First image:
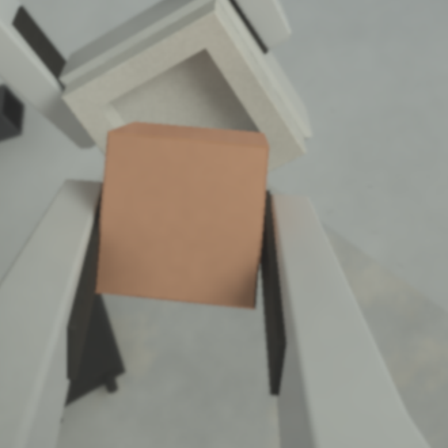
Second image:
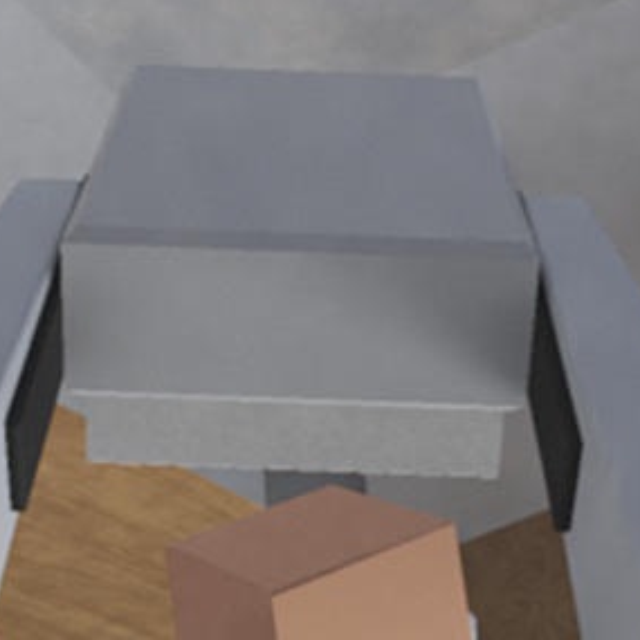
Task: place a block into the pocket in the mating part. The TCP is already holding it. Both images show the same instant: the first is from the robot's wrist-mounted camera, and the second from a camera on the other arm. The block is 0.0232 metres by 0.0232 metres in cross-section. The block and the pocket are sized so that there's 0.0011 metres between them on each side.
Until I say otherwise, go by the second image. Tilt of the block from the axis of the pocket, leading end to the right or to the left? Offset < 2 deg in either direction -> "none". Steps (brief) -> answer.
Leading end at (305, 532)
10 mm back along its center line: (318, 625)
If it were straight, that would be at (302, 606)
The difference has a component of 16.9 px to the right
At about 9.08 px/mm, that's 16.9 / 9.08 = 1.9 mm
Its tail end leans asin(1.9 / 10) = 11° that way, so its leading end points to the left
Answer: Left
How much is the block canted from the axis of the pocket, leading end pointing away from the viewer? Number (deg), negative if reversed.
22
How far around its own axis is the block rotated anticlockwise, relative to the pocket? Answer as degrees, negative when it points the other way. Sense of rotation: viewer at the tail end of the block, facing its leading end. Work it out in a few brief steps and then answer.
Across its leading end, its midline runs from (213, 567) to (389, 500)
Matched to the pocket, that would run from (200, 547) to (410, 517)
So it's rolled about 35° clockwise
Answer: -35
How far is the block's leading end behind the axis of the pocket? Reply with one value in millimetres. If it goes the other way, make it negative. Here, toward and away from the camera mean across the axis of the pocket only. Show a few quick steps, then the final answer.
The second image: leading end at (305, 532), pocket at (296, 355)
The first image: leading end at (193, 191), pocket at (184, 126)
Let g be the gap along the axis, d the offset away from the second image's camera, and s the offset to the right in the second image
s ≈ 1.6 mm
In the second image it looks 18.5 mm out along the axis: 0.84 g - 0.55 d = 18.5
In the first image it looks 11.4 mm out along the axis: 0.46 g + 0.71 d - 0.53 s = 11.4
Solving: g = 23.4 mm, d = 2.1 mm
Answer: 2.1
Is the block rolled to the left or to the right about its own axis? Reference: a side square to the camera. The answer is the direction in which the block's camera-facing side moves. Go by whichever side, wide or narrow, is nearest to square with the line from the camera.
Right
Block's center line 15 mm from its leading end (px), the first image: (187, 204)
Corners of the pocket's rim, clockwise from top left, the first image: (99, 107), (205, 47), (269, 145), (166, 198)
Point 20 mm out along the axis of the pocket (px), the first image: (180, 177)
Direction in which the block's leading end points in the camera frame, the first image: [0.08, 0.00, 1.00]
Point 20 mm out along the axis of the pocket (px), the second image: (290, 518)
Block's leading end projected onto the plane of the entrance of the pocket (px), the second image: (312, 345)
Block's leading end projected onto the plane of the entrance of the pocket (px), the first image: (197, 130)
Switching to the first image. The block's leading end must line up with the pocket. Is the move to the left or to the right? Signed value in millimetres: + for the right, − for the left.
-2.5
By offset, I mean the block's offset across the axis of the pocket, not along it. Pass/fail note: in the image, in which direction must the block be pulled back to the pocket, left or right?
Left
